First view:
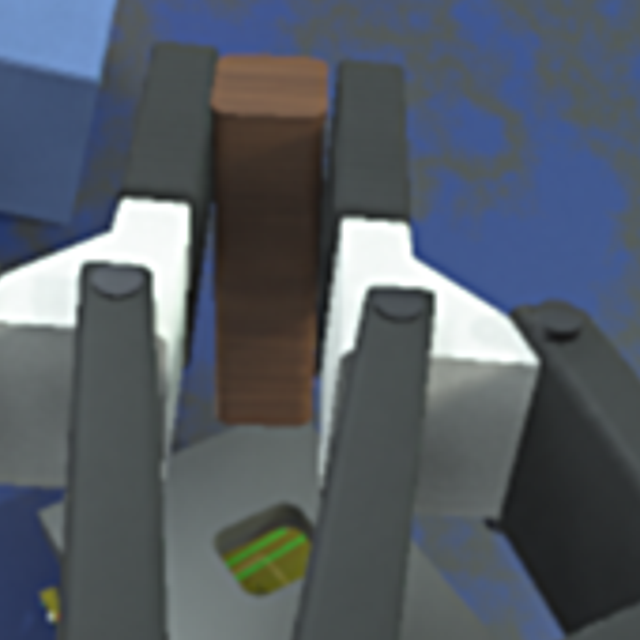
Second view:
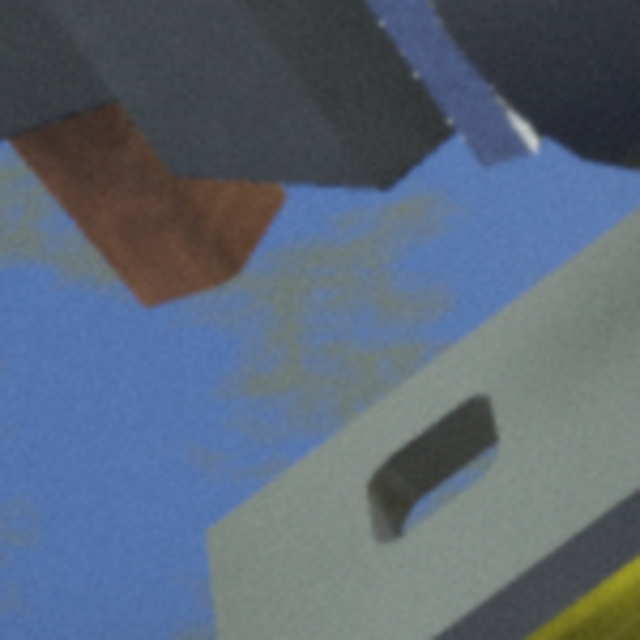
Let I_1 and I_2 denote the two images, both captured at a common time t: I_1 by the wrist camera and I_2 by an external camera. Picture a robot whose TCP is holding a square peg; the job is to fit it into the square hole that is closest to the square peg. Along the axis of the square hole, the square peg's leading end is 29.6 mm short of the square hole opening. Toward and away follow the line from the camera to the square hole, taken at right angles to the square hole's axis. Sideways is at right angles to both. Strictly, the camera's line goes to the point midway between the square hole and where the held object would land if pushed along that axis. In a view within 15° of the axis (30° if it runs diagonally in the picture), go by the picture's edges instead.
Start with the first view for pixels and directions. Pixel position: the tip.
[265, 392]
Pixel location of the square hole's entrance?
[272, 548]
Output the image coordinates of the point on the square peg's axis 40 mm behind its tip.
[269, 146]
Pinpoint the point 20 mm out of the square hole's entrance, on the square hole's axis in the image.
[264, 451]
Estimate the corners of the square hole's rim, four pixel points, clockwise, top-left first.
[205, 536], [291, 497], [341, 559], [252, 603]
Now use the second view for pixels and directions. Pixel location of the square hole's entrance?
[432, 468]
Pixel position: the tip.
[214, 249]
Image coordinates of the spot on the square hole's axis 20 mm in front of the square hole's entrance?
[293, 322]
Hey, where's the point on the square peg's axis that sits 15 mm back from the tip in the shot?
[113, 124]
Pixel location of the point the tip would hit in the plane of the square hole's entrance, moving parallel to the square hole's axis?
[422, 468]
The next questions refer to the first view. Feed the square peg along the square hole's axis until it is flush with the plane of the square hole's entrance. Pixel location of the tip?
[277, 539]
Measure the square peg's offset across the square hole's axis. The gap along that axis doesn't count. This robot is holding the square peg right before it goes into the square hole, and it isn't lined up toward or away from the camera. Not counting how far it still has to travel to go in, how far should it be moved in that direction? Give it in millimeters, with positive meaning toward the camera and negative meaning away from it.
+1.5 mm
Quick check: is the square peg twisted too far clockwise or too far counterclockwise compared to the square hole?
clockwise
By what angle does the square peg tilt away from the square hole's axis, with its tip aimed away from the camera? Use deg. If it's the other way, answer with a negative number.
2
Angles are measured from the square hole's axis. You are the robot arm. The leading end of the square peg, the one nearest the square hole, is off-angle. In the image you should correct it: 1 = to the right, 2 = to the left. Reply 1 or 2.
1
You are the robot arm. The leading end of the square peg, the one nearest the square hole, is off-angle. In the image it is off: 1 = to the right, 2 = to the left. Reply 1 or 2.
2
